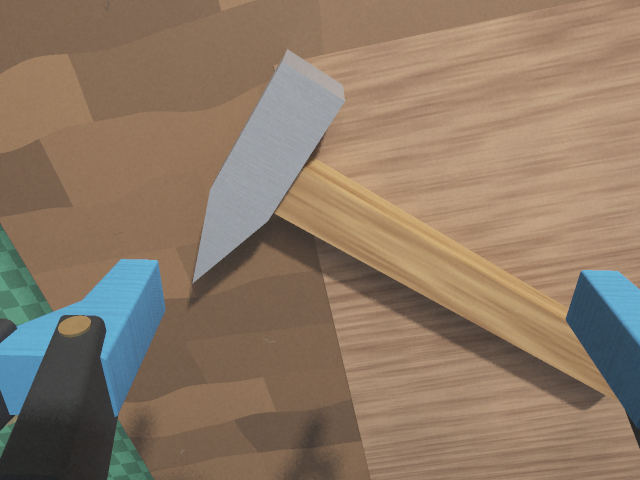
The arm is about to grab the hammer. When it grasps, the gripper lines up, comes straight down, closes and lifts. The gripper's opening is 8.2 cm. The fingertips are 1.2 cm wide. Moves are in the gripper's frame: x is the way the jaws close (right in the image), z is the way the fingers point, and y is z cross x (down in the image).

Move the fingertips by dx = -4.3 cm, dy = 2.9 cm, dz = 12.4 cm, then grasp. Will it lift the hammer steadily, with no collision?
No

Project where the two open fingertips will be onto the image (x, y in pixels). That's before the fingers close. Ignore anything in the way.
(151, 178) and (339, 182)

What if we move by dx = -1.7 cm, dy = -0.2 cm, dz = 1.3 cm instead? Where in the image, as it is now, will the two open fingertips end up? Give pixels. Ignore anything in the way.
(101, 243) and (475, 252)

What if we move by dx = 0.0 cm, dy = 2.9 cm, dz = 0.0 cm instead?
(178, 394) and (539, 402)

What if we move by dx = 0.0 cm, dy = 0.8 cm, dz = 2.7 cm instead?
(196, 253) and (519, 261)
